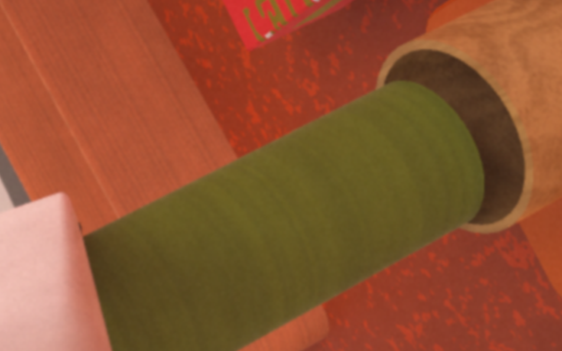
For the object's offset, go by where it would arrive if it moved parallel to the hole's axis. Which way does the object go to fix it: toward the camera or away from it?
Toward the camera, 6.7 mm.

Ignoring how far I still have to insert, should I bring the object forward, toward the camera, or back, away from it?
I should bring it forward.

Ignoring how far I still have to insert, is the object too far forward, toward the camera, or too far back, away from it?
It's too far back.
